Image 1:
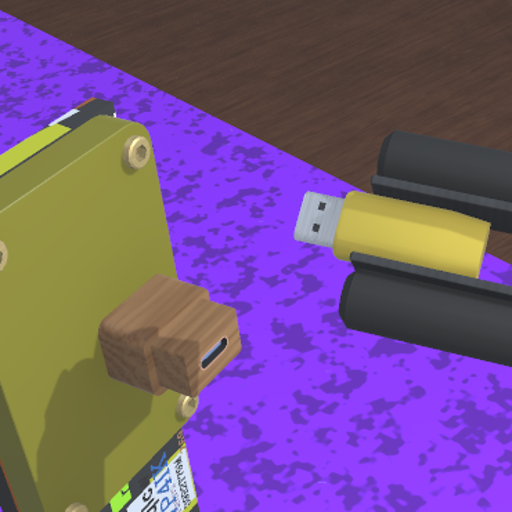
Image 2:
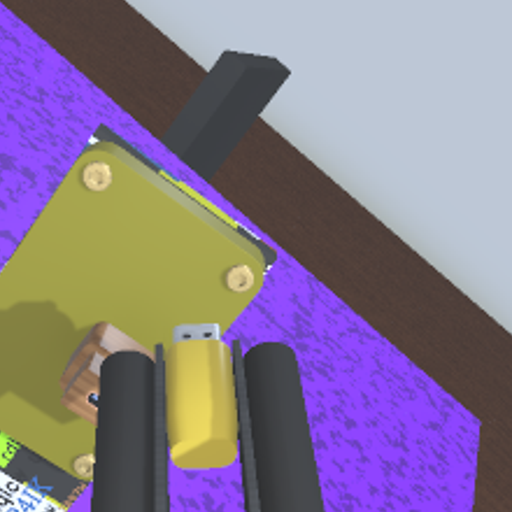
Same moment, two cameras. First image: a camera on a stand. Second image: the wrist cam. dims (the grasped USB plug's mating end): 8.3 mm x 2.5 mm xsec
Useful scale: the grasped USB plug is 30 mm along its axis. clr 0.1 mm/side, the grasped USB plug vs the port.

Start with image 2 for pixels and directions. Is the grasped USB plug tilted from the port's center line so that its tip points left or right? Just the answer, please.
Left
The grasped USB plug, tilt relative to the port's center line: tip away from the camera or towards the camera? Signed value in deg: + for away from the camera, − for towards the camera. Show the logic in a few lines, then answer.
Tip at (196, 328)
20 mm back along its center line: (201, 408)
If it were straight, that would be at (185, 384)
The difference has a component of 22.0 px away from the camera
At about 5.53 px/mm, that's 22.0 / 5.53 = 4.0 mm
Its tail end leans asin(4.0 / 20) = 12° that way, so its tip points towards the camera
Final answer: -12
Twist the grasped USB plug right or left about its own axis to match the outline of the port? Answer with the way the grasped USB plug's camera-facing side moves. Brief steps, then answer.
Across its tip, its midline runs from (173, 330) to (219, 327)
Matched to the port, that would run from (177, 318) to (215, 338)
So it's rolled about 38° left
Final answer: Right
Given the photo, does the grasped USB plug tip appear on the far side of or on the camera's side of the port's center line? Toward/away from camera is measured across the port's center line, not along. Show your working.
Image 2: tip at (196, 328), port at (105, 406)
Image 1: tip at (300, 215), port at (214, 352)
Let g be the gap along the axis, d the offset away from image 2's camera, and s the offset to the right in image 2
s ≈ 12.9 mm
In image 2 it looks -17.9 mm out along the axis: 0.53 g + 0.84 d - 0.05 s = -17.9
In image 1 it looks 5.6 mm out along the axis: 0.85 g + 0.48 d + 0.2 s = 5.6
Solving: g = 23.5 mm, d = -35.4 mm
Final answer: Camera's side
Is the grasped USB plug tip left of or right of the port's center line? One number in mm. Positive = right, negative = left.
12.9
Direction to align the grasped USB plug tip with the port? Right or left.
Left
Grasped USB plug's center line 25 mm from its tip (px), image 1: (453, 248)
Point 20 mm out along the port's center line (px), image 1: (301, 383)
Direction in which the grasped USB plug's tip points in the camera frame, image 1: [-0.95, -0.23, 0.21]
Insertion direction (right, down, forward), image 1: [-0.85, -0.27, 0.45]
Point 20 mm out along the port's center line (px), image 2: (86, 458)
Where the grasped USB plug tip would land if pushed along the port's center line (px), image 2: (206, 278)
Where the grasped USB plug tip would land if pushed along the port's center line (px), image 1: (184, 184)
